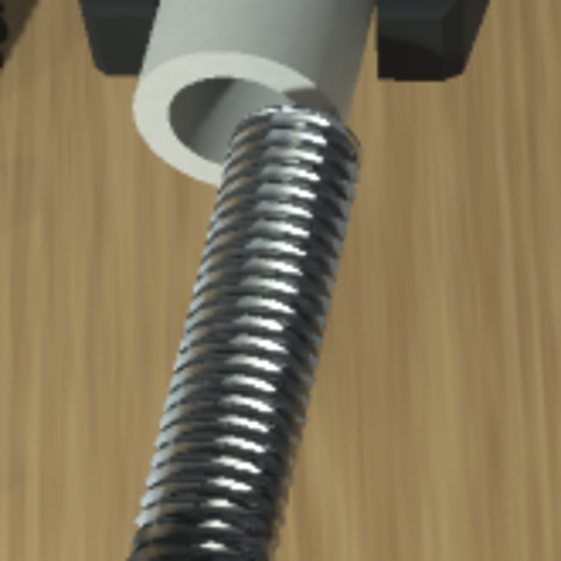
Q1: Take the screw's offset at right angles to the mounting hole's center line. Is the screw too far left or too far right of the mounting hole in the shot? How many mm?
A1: Right, 4 mm
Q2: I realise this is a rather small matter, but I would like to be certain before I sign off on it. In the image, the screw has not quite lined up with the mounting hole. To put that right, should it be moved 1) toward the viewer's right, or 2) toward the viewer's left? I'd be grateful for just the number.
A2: 2
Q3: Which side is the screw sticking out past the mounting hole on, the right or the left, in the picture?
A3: right
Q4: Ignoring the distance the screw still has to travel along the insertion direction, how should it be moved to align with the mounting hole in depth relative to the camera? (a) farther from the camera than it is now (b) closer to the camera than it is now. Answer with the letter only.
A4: a
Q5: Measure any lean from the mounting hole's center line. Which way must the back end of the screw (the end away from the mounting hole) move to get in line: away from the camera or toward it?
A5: Away from the camera
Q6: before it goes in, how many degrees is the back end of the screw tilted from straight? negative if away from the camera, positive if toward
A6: +3°
